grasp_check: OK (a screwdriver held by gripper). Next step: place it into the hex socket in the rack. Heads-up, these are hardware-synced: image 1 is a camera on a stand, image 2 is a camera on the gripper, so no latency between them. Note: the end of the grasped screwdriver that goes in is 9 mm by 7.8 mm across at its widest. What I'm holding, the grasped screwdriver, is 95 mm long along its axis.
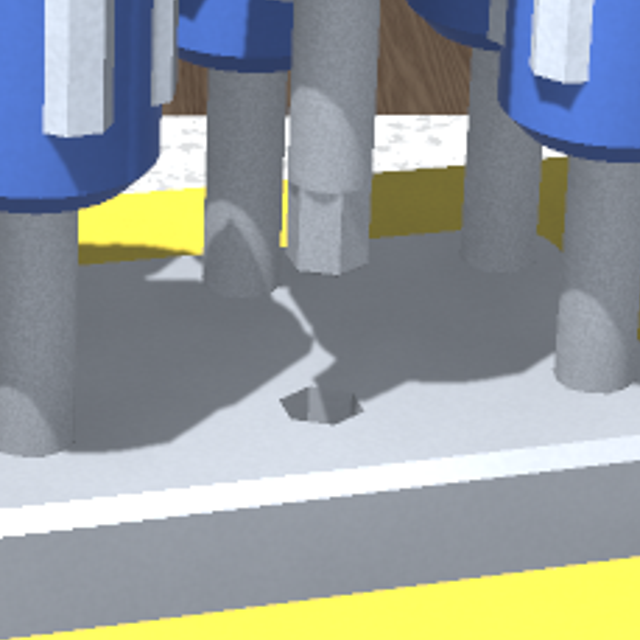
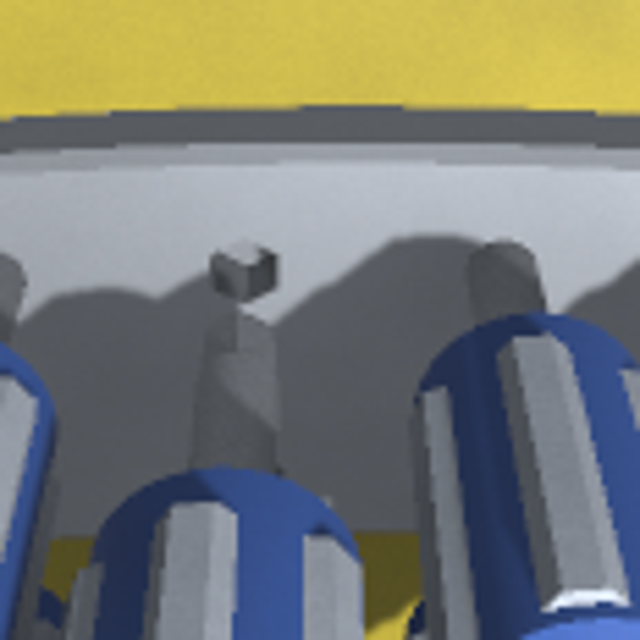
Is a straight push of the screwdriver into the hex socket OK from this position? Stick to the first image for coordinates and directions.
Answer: Yes. It's lined up and straight, so push it straight in.
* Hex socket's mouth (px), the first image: [321, 405]
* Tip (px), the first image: [326, 262]
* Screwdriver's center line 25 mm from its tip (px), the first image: [335, 43]
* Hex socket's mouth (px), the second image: [244, 271]
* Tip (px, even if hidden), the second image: [240, 340]
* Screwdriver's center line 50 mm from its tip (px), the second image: [222, 623]
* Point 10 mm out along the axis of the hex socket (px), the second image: [241, 310]
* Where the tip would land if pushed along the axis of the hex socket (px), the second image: [245, 272]
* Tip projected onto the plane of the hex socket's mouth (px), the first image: [320, 405]
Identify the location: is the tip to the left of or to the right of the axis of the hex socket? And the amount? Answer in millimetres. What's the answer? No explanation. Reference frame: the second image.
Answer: Right, 0.1 mm
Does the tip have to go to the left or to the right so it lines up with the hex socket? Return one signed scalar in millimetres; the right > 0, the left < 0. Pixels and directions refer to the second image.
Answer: -0.1
